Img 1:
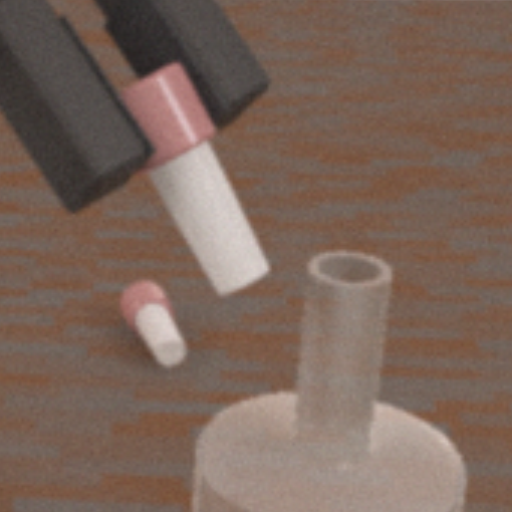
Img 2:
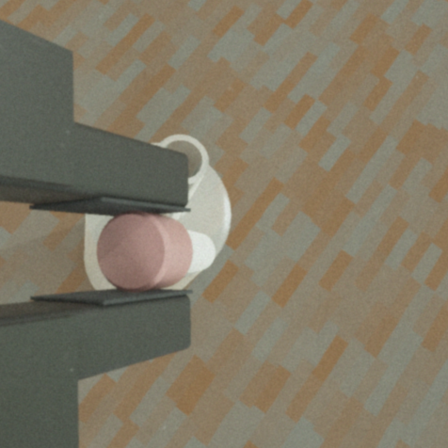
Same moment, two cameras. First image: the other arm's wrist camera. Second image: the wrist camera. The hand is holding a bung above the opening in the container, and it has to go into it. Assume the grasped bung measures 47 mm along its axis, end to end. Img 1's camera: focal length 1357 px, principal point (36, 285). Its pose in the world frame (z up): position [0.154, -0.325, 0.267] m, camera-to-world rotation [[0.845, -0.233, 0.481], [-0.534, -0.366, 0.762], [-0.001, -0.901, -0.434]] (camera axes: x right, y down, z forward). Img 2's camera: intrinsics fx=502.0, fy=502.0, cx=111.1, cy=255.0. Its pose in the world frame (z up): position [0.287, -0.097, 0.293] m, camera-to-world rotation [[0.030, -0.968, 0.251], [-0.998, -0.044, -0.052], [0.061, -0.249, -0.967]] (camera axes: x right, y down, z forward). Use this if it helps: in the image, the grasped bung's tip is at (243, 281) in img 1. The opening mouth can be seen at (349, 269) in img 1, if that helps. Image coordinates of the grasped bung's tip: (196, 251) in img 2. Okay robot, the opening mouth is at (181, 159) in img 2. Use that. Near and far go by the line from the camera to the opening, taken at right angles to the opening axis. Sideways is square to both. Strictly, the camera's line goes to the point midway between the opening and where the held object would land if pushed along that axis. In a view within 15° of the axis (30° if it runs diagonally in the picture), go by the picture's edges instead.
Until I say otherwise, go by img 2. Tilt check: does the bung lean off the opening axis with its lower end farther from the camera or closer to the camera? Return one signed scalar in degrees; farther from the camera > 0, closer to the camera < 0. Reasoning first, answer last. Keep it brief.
Lower end at (196, 251)
30 mm back along its center line: (159, 251)
If it were straight, that would be at (223, 221)
The difference has a component of 51.2 px closer to the camera
At about 3.69 px/mm, that's 51.2 / 3.69 = 13.9 mm
Its back end leans asin(13.9 / 30) = 28° that way, so its lower end points farther from the camera
=> +28
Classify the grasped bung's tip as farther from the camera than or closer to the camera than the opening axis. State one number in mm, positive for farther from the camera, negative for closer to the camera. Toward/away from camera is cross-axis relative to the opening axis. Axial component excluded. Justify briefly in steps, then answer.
Img 2: lower end at (196, 251), opening at (181, 159)
Img 1: lower end at (243, 281), opening at (349, 269)
Let g be the gap along the axis, d the offset away from img 2's camera, and s the offset to the right in img 2
s ≈ 19.6 mm
In img 2 it looks -23.8 mm out along the axis: 0.46 g + 0.88 d - 0.11 s = -23.8
In img 1 it looks -4.8 mm out along the axis: 0.91 g + 0.12 d - 0.39 s = -4.8
Solving: g = 6.8 mm, d = -28.2 mm
=> -28.2
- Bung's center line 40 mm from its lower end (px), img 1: (153, 112)
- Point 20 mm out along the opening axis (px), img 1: (358, 186)
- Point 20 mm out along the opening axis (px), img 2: (194, 130)
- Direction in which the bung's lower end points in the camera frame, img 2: [0.47, 0.00, 0.88]
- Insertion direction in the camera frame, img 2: [-0.06, 0.25, 0.97]
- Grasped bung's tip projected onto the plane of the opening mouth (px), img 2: (191, 257)
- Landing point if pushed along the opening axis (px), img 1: (241, 311)
